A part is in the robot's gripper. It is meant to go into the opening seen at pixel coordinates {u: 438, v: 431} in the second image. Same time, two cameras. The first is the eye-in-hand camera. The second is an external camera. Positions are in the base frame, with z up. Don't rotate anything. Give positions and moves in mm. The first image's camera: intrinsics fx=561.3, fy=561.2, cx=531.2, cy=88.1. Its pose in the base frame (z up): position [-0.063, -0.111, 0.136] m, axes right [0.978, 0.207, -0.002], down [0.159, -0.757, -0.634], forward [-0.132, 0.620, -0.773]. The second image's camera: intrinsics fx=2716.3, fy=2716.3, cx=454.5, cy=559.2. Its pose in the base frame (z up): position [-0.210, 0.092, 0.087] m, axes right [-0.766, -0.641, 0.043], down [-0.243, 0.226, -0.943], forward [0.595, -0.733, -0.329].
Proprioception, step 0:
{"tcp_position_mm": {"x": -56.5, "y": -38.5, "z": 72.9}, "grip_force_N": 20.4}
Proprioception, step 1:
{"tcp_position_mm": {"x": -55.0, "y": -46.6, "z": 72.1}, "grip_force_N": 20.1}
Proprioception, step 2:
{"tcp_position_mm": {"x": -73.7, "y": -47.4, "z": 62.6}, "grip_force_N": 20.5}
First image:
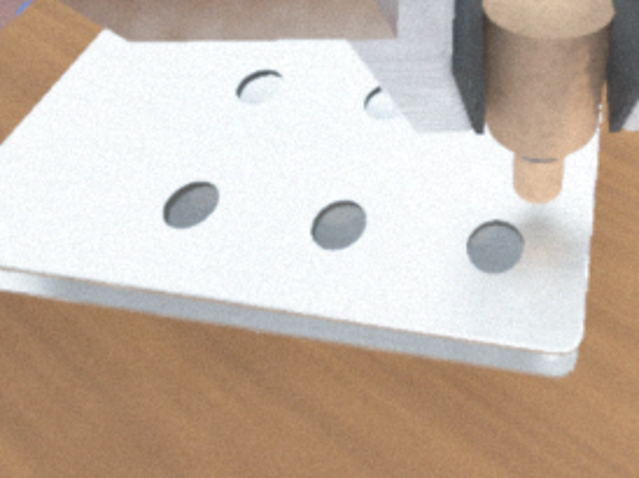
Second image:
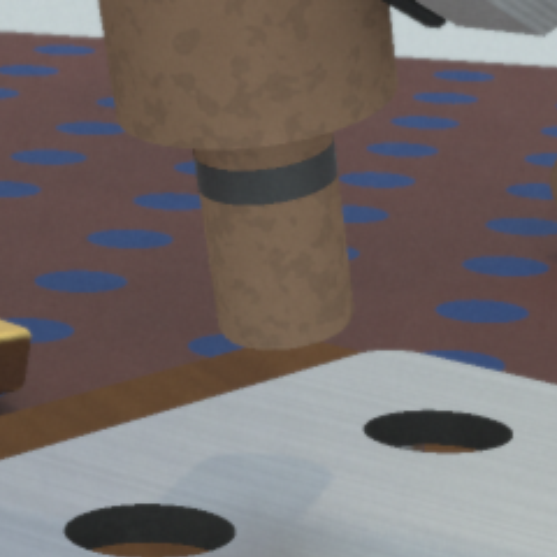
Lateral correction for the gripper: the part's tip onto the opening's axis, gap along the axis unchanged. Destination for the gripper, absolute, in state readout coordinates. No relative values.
{"x": -80.4, "y": -57.8, "z": 62.6}

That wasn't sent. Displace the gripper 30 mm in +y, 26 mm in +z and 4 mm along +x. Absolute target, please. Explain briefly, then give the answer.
Now at {"x": -73.7, "y": -47.4, "z": 62.6}
Move by {"x": 4.0, "y": 30.0, "z": 26.0}
x: -73.7 + 4.0 = -69.7
y: -47.4 + 30.0 = -17.4
z: 62.6 + 26.0 = 88.6
Final answer: {"x": -69.7, "y": -17.4, "z": 88.6}

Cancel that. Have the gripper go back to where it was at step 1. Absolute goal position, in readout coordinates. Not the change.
{"x": -55.0, "y": -46.6, "z": 72.1}
